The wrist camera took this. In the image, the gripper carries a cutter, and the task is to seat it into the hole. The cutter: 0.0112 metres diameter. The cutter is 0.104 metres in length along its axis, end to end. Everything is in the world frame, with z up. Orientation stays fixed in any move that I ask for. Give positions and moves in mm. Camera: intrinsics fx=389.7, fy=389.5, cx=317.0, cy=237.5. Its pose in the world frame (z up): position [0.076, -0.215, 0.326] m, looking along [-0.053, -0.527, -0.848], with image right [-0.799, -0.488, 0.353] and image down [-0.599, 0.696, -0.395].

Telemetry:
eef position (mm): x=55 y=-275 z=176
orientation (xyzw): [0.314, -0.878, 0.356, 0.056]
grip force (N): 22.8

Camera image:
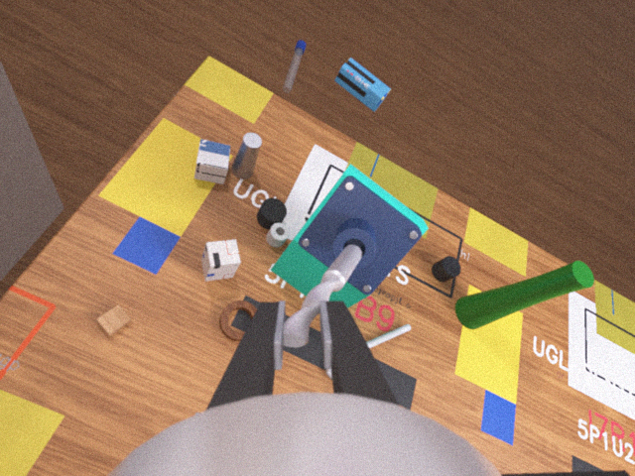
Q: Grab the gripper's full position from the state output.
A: x=55 y=-275 z=176
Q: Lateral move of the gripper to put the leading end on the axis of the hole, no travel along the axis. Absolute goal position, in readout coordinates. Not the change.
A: x=54 y=-275 z=175
